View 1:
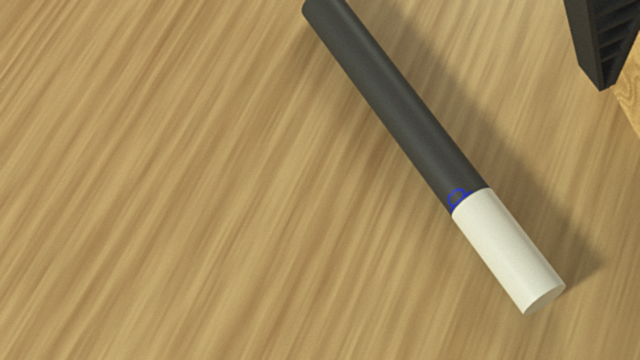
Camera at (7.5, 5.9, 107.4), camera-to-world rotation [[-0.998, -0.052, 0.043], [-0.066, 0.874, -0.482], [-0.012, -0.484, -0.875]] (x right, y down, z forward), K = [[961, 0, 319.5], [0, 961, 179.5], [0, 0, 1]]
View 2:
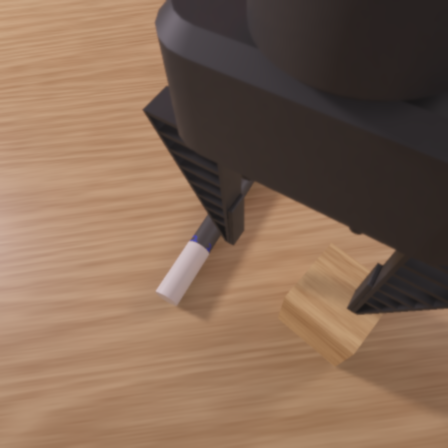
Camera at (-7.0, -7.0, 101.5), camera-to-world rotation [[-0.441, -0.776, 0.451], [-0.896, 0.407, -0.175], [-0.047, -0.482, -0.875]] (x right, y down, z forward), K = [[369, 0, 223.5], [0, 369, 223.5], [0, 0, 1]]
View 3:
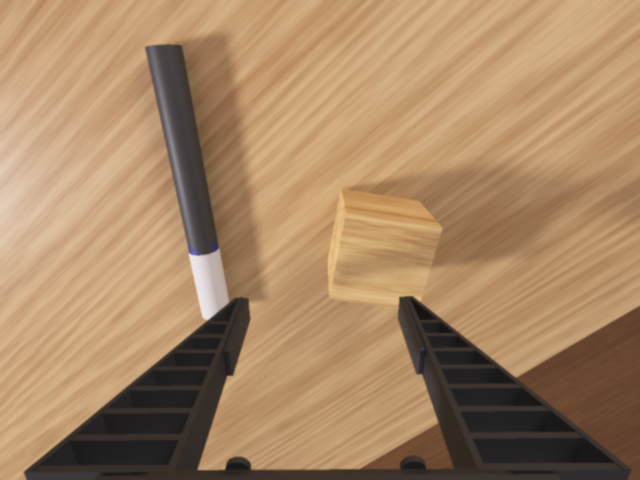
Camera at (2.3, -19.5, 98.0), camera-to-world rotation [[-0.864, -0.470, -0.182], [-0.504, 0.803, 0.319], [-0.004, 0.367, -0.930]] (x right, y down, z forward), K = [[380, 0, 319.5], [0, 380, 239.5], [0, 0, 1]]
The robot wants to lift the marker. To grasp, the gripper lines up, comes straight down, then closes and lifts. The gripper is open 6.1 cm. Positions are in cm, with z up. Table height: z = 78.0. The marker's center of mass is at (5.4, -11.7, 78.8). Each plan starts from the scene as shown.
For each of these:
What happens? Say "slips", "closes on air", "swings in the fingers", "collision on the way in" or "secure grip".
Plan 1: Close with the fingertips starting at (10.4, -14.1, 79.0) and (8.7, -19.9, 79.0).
slips
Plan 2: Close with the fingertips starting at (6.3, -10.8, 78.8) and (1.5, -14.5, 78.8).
secure grip
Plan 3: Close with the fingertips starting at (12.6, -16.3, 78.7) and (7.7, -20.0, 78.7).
closes on air
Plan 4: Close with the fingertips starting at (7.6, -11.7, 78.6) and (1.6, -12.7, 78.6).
secure grip
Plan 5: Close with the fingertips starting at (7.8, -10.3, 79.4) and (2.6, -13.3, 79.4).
slips
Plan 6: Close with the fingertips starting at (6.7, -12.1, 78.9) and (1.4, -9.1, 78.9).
collision on the way in
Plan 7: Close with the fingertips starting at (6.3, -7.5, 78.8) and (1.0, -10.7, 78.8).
secure grip
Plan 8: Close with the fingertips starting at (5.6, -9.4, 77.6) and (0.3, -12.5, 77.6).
collision on the way in
